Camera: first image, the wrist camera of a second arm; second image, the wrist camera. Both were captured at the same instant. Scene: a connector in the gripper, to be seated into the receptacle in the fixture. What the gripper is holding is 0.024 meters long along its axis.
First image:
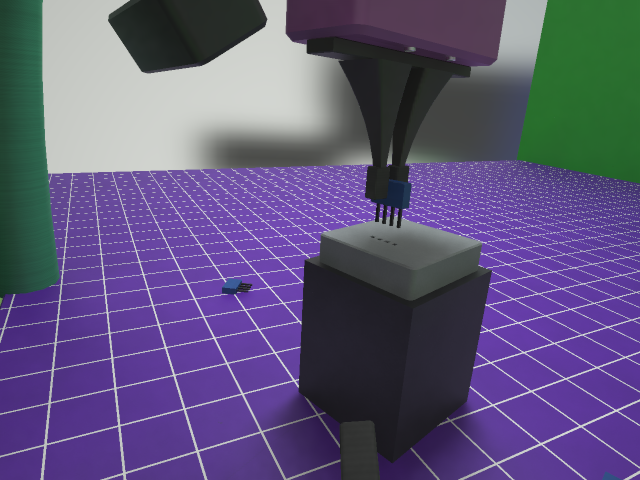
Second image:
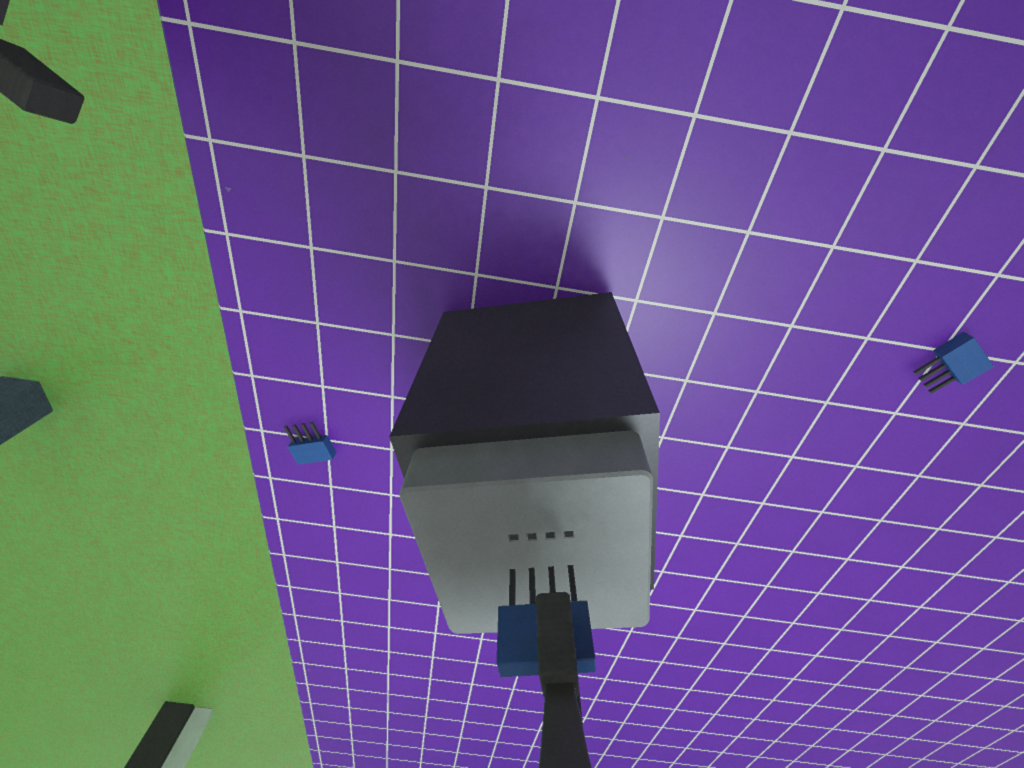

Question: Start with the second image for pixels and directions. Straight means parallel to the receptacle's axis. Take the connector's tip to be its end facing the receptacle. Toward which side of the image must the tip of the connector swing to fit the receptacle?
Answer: Right

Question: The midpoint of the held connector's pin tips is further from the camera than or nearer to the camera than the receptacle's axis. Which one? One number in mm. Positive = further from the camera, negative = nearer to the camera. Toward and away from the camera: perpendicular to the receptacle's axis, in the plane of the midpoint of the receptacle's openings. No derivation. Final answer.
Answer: 2

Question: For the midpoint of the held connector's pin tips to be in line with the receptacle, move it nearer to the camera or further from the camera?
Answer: Nearer

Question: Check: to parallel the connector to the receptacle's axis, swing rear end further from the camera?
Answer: No

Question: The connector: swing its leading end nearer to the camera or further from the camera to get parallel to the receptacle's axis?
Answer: Further

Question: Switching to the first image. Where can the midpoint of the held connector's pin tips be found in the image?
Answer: (387, 224)

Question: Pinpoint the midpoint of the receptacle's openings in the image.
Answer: (383, 240)

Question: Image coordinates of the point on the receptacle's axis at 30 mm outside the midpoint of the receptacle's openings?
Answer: (388, 187)

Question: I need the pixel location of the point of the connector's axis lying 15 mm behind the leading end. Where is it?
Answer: (390, 197)

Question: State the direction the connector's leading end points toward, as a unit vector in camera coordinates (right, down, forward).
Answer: [-0.06, 0.96, 0.27]

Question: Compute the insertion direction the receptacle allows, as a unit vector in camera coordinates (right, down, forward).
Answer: [-0.05, 0.95, 0.32]

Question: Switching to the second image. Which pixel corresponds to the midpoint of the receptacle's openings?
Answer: (541, 536)

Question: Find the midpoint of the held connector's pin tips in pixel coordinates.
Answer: (541, 568)

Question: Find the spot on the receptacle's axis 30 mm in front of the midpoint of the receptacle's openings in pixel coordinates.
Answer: (542, 646)

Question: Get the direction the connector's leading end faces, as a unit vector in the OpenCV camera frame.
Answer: [0.01, -0.56, 0.83]

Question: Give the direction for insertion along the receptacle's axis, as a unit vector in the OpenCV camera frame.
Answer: [0.04, -0.53, 0.85]

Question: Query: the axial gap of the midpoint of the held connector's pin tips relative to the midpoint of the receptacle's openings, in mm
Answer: 9

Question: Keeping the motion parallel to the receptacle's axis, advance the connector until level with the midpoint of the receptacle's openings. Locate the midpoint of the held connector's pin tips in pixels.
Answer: (541, 541)

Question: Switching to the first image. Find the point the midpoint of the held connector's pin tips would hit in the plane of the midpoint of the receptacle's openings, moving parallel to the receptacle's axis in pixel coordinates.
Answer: (385, 239)

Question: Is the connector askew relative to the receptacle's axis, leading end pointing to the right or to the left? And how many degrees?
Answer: 0°

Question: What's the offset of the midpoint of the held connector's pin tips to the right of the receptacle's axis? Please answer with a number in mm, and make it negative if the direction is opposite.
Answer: 1

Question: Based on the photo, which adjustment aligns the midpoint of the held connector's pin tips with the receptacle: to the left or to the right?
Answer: Left
